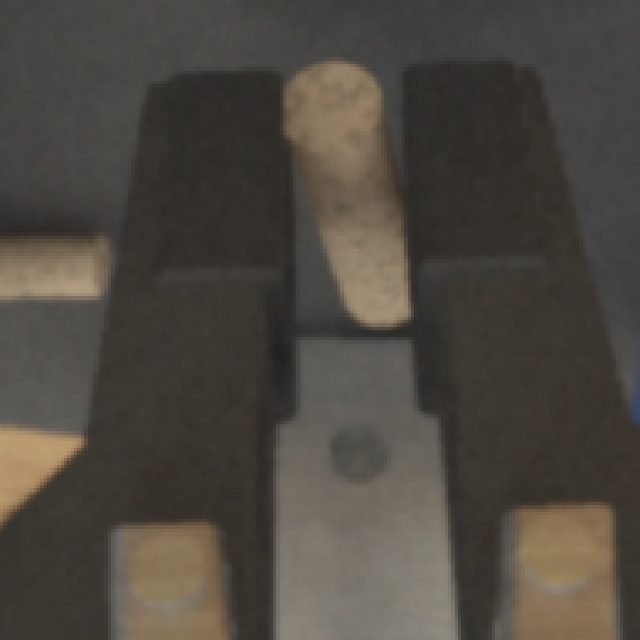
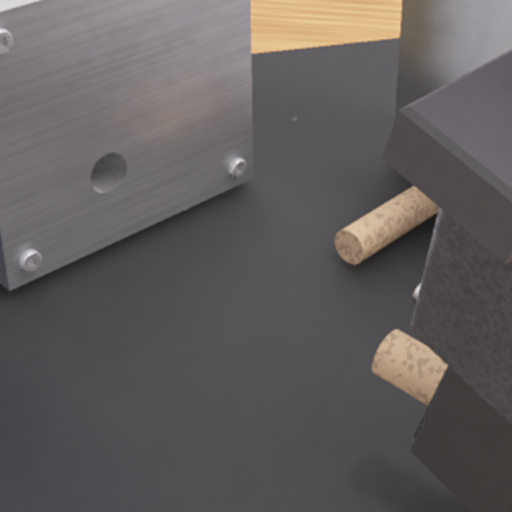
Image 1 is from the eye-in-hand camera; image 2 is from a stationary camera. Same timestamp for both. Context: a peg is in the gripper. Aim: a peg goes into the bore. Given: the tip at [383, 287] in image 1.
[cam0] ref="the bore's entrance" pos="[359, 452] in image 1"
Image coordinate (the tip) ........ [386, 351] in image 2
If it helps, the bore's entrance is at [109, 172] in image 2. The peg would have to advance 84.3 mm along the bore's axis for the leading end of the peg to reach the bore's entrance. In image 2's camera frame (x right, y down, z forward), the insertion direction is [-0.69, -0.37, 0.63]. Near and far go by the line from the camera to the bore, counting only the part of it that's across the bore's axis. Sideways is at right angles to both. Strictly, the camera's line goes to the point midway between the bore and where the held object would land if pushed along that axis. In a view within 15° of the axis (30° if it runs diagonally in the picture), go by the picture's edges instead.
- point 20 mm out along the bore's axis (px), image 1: [359, 421]
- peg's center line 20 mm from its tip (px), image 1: [355, 192]
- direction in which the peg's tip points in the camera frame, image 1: [0.14, 0.52, 0.85]
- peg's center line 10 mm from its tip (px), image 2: [436, 380]
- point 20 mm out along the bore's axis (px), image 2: [165, 208]
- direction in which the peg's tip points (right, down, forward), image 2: [-0.78, -0.40, 0.49]
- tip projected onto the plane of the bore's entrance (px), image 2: [97, 169]
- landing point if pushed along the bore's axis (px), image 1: [377, 465]

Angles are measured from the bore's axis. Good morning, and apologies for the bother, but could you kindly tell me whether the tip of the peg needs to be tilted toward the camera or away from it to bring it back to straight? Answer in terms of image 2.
Away

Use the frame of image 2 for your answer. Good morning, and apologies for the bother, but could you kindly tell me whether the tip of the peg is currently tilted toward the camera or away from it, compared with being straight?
Toward

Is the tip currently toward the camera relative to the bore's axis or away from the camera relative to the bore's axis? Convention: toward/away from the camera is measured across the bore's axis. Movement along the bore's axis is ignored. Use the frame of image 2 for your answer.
toward

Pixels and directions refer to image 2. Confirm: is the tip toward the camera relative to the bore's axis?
yes

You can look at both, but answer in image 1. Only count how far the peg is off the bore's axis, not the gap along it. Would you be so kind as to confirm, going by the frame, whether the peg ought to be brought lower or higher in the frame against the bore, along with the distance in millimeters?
Higher, 2.0 mm
